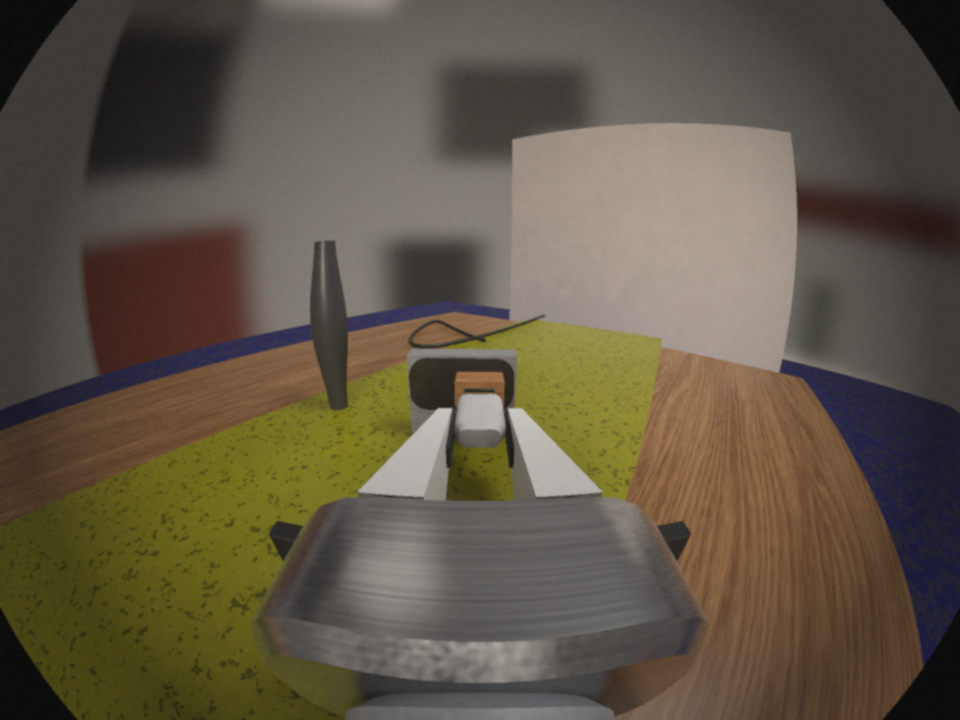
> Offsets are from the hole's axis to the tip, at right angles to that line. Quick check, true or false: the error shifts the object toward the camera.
True

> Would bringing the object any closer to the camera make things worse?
Yes
